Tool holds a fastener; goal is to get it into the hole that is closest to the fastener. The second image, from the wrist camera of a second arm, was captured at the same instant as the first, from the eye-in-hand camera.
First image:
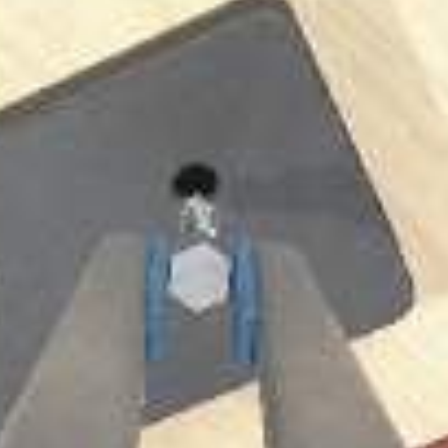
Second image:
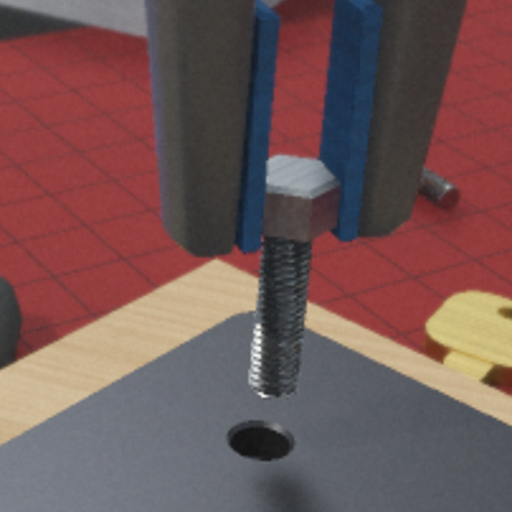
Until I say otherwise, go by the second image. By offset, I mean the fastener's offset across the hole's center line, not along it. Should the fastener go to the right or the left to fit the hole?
It should go to the left.

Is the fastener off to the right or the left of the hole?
It's off to the right.

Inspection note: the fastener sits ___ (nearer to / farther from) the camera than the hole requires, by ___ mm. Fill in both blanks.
Nearer to, 1 mm
